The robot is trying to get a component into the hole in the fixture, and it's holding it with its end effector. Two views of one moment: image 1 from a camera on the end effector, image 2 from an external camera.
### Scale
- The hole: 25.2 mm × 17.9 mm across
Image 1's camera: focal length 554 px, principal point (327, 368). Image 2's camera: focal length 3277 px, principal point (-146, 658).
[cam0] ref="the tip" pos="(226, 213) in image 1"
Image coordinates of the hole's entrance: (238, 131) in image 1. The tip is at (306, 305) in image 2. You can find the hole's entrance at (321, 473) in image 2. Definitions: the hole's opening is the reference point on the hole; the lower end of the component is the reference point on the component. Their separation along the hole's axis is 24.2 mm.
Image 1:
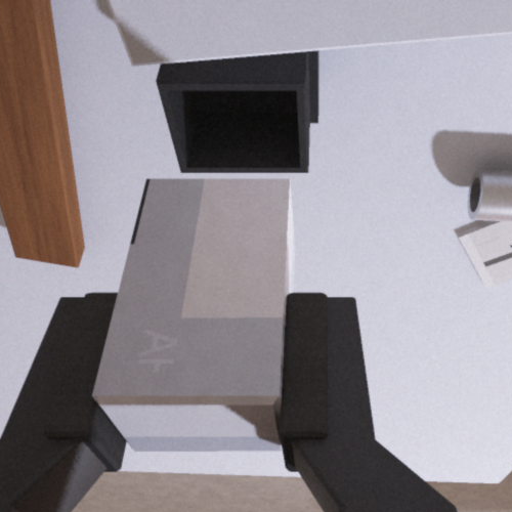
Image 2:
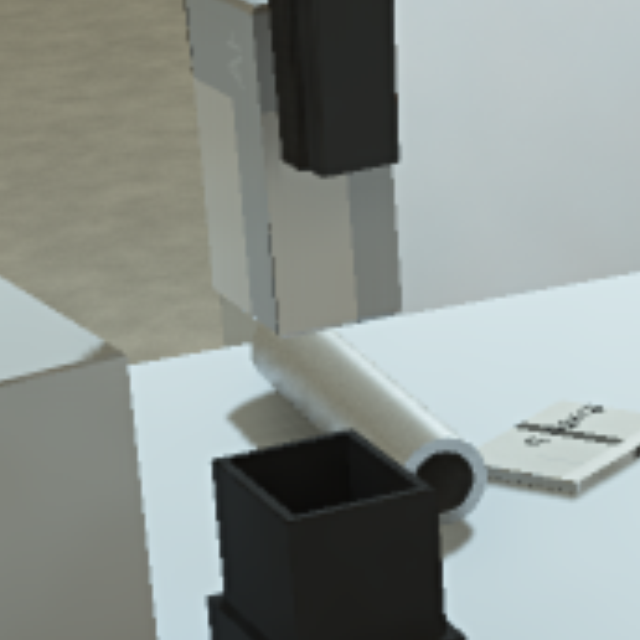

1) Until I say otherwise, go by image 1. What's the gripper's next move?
It's lined up and straight, so push it straight in.
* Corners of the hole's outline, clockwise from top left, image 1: (166, 90), (296, 90), (300, 167), (186, 167)
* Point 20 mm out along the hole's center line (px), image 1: (229, 198)
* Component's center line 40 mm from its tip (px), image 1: (201, 405)
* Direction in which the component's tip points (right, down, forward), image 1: [0.00, -0.85, 0.52]
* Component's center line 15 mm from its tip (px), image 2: (297, 197)
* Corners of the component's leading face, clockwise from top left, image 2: (222, 295), (327, 273), (393, 315), (283, 338)
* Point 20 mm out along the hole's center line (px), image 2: (309, 334)
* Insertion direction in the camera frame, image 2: [0.13, 0.91, 0.39]
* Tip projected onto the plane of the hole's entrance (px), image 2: (320, 473)
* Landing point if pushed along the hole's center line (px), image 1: (237, 131)
